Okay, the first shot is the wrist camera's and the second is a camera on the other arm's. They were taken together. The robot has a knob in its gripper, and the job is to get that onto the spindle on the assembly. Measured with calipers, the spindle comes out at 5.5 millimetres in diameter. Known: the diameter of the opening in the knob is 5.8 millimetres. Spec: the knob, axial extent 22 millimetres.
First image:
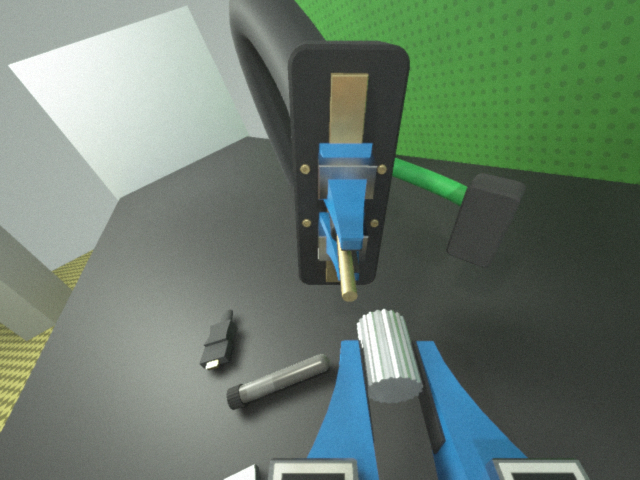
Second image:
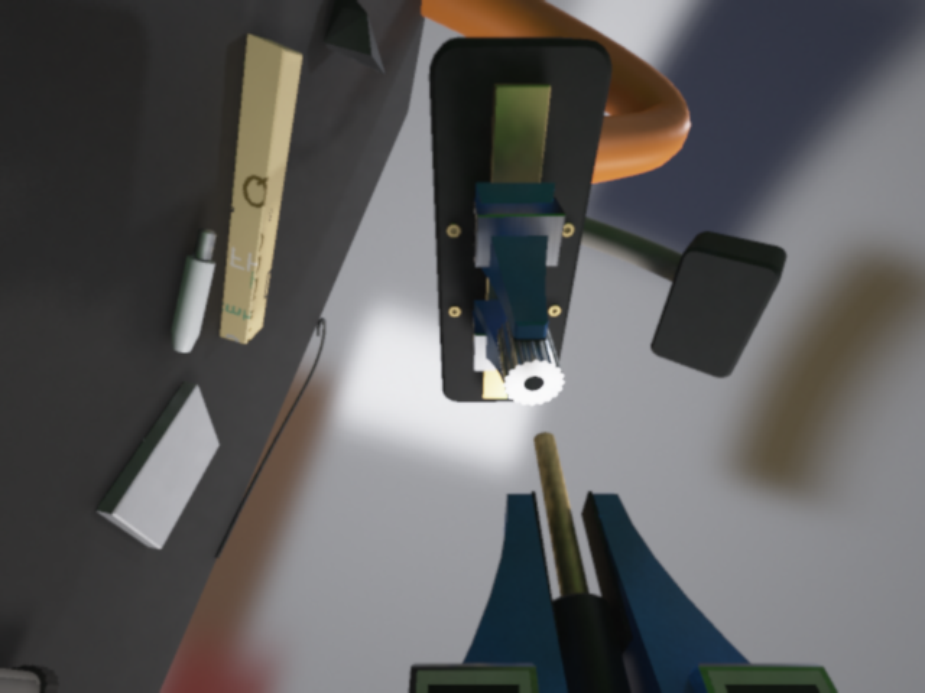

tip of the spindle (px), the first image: (349, 296)
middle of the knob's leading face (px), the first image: (380, 324)
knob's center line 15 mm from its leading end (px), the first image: (389, 367)
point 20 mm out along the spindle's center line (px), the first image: (355, 346)
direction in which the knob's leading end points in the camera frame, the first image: [0.00, -0.62, 0.79]
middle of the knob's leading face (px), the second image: (533, 383)
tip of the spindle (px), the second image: (544, 439)
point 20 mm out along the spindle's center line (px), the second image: (533, 386)
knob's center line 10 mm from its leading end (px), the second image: (528, 359)
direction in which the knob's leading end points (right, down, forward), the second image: [0.02, 0.61, -0.80]
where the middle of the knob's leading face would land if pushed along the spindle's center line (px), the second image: (539, 412)
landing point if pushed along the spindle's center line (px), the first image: (375, 300)

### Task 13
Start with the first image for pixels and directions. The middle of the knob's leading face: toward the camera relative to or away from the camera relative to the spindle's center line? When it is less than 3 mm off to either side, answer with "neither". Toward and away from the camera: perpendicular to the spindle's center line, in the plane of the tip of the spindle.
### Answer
away

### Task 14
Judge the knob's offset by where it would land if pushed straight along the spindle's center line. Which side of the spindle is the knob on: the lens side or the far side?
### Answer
the far side
